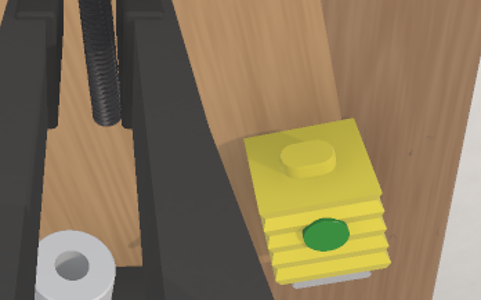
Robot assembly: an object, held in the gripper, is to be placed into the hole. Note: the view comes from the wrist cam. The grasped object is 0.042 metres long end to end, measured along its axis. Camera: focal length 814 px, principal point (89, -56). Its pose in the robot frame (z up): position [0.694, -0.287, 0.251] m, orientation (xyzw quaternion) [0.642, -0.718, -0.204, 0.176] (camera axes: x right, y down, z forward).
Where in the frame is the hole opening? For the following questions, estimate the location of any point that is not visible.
(72, 265)
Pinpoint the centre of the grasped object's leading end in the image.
(107, 116)
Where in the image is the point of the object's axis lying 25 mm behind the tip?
(96, 19)
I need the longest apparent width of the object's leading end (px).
29 px
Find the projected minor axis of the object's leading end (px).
21 px
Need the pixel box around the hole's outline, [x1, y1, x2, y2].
[54, 250, 89, 280]
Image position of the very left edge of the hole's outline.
(54, 262)
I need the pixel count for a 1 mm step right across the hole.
4.8
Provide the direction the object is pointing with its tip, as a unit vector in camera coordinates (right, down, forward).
[0.09, 0.82, 0.57]
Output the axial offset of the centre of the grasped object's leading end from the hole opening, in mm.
34 mm
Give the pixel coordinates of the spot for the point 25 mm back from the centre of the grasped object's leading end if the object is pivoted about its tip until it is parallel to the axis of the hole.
(121, 15)
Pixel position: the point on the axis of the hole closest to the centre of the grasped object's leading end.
(86, 149)
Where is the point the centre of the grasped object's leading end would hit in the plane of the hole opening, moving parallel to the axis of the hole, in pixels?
(91, 230)
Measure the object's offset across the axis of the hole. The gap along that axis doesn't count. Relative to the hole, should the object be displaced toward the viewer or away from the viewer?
Toward the viewer
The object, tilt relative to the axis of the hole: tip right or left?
Right
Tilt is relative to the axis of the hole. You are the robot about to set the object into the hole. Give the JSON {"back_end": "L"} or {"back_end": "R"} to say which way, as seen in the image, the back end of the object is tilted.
{"back_end": "L"}
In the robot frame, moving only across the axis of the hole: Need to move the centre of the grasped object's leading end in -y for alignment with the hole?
No
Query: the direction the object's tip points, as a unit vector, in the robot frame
[-1.00, 0.02, -0.06]
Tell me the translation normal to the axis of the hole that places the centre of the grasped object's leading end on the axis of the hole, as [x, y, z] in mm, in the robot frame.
[0.7, 4.0, 9.1]
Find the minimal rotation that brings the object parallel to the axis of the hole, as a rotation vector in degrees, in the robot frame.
[1, 3, -10]
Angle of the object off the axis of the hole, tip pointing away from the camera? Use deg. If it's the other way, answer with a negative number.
3.9
